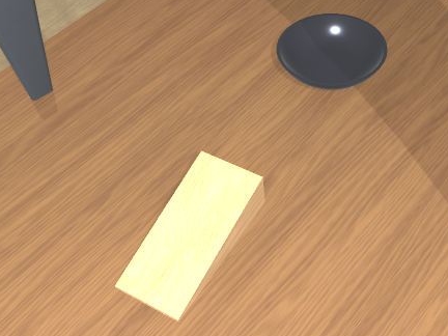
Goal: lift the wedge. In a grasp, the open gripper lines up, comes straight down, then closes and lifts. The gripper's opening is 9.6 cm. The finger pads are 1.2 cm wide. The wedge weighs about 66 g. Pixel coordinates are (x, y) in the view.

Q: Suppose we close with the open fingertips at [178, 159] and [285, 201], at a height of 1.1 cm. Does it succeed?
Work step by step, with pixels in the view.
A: Way in: clear.
The fingers overlap it by 2.1 cm from their tips.
Width at the pads: 5.4 cm
Once gripped, the pads press on it head-on.
Weight: about 66 g
Center of mass: [203, 219], 4.1 cm horizontally from the middle of where it's gripped
The pads can hold that.
Answer: Yes.
